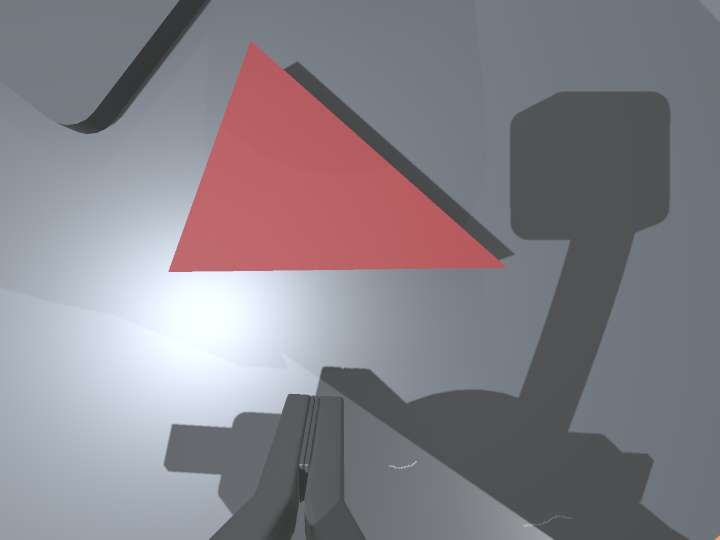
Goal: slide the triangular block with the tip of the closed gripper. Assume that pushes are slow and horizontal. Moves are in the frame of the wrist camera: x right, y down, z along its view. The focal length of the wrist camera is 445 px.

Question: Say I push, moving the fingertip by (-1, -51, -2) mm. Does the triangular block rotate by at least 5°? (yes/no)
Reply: no
